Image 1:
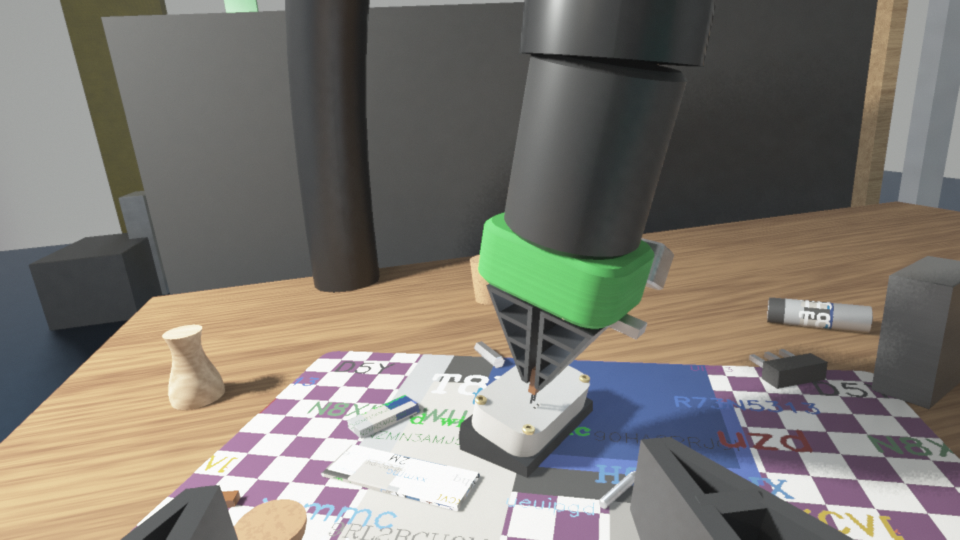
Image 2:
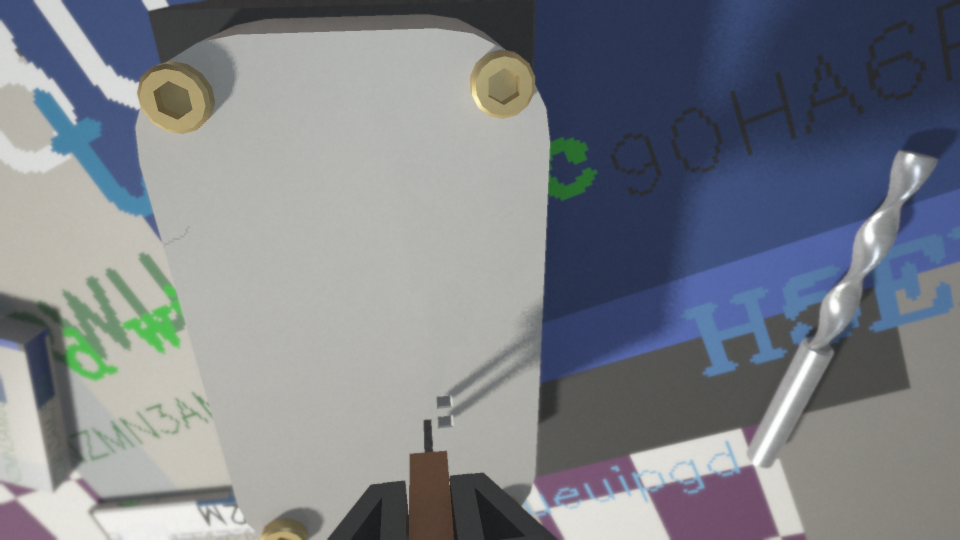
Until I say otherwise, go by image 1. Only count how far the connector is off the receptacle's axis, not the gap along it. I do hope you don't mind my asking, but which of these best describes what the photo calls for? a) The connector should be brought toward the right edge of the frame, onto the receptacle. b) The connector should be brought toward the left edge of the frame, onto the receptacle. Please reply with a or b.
a

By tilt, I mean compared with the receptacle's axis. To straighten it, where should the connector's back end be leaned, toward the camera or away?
It should be leaned toward the camera.

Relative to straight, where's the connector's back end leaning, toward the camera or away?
It's leaning away from the camera.

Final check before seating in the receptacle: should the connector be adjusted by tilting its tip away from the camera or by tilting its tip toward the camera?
It should be adjusted by tilting its tip 2° away from the camera.
